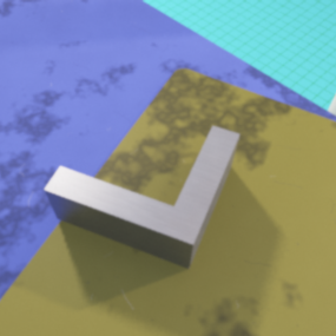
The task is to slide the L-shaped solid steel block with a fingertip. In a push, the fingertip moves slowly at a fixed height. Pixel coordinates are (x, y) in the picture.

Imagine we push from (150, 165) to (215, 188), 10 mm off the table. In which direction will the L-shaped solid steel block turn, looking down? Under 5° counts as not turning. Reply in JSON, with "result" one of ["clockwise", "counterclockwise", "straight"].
{"result": "clockwise"}
